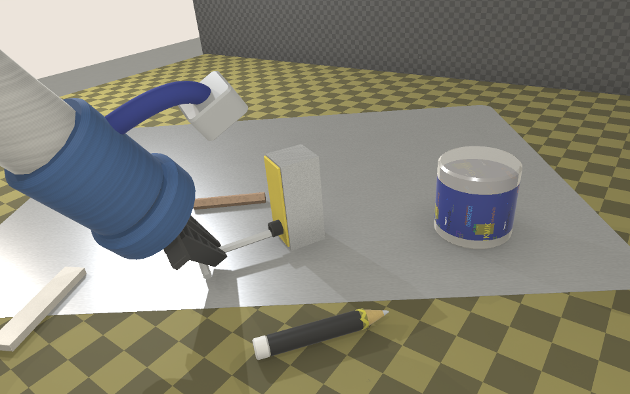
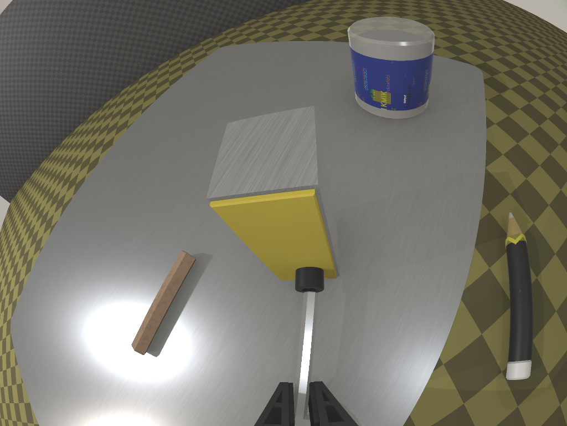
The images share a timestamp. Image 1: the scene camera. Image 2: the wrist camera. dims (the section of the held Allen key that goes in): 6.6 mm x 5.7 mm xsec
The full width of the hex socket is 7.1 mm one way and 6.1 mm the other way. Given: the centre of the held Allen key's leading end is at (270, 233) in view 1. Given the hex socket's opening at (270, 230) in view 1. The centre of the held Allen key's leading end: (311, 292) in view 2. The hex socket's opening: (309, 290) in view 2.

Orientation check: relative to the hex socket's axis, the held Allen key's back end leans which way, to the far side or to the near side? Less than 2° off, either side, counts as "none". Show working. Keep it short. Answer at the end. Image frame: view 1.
If it were straight, the held Allen key would be seen about 75° from end-on
It's seen about 80° from end-on
Its back end leans 80 - 75 = 5° to the far side, so its tip points to the near side
Final answer: far side

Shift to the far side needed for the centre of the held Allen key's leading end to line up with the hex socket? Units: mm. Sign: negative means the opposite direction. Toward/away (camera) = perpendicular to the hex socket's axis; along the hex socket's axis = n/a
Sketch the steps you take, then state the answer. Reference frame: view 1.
View 1: tip at (270, 233), hex socket at (270, 230)
View 2: tip at (311, 292), hex socket at (309, 290)
Let g be the gap along the axis, d the offset away from view 1's camera, and s the offset downward in view 1
s ≈ 2.5 mm
In view 1 it looks 0.7 mm out along the axis: 0.96 g + 0.27 d = 0.7
In view 2 it looks 0.7 mm across the axis (right is positive): -0.72 d + 0.7 s = 0.7
Solving: g = 0.3 mm, d = 1.5 mm
Final answer: -1.5
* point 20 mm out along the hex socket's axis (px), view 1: (248, 237)
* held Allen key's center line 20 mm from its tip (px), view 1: (248, 240)
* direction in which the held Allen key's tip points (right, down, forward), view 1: [0.91, -0.30, 0.29]
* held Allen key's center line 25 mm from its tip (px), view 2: (306, 346)
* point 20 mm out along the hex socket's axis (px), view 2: (308, 334)
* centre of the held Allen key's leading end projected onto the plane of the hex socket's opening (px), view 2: (311, 291)
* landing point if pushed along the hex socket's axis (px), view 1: (271, 233)

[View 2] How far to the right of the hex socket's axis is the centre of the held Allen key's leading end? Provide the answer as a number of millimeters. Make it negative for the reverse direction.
0.7

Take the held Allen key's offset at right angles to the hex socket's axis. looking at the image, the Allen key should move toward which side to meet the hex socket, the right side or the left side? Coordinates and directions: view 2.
the left side
